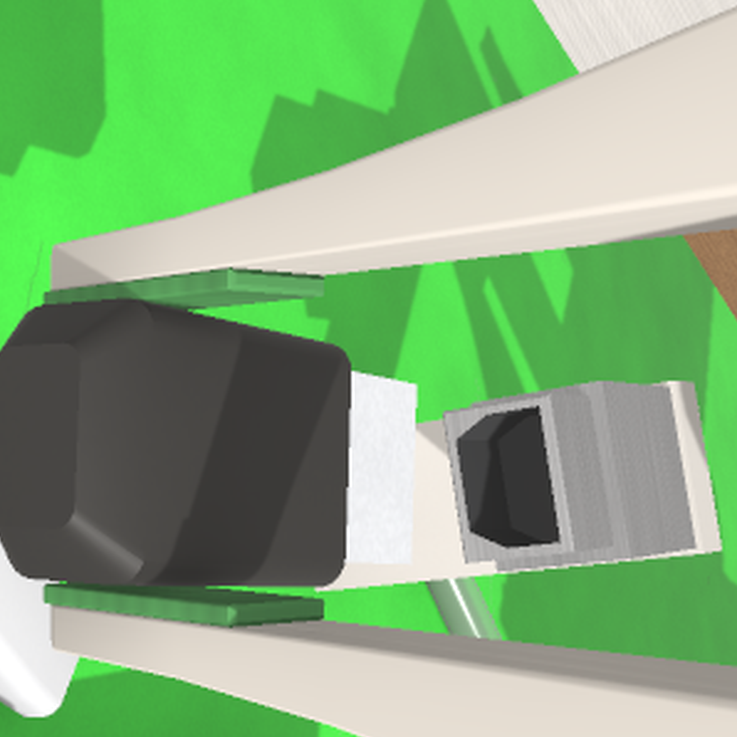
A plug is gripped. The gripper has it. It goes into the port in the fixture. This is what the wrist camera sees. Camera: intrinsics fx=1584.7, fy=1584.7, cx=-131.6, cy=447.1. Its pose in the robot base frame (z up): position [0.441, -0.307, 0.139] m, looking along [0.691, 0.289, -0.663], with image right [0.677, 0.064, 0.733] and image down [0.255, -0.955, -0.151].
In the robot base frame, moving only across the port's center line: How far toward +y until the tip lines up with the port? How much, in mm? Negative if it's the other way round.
-0.4
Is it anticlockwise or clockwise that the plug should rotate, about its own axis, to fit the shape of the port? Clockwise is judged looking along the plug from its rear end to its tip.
Anticlockwise
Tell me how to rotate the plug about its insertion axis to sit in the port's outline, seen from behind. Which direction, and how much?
Counterclockwise, 9 degrees
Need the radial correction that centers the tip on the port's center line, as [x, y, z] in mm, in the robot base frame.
[0.1, -0.4, -8.8]
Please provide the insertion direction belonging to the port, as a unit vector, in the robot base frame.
[0.97, 0.26, 0.00]
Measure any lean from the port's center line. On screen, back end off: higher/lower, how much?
Higher, 4°
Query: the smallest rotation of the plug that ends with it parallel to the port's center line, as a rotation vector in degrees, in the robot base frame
[-1, 2, 4]
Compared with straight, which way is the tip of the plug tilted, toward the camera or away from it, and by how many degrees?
Toward the camera, 3°
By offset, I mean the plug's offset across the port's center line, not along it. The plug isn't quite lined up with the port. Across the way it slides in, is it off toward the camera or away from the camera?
toward
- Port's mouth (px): (505, 480)
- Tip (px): (362, 473)
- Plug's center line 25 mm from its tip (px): (233, 459)
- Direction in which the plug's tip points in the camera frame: [0.71, 0.07, 0.70]
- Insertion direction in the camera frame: [0.67, 0.00, 0.74]
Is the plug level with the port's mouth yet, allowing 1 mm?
No
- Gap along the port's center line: 64.5 mm
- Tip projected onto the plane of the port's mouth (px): (569, 468)
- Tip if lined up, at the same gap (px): (287, 488)
